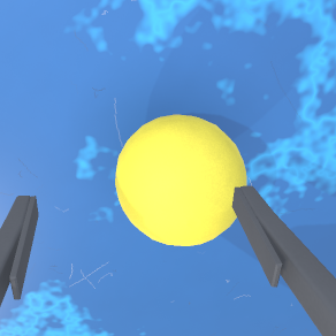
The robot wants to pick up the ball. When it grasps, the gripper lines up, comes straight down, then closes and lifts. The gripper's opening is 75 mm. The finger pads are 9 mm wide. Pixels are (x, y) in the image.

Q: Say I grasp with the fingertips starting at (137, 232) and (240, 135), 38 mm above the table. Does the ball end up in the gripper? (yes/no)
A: yes
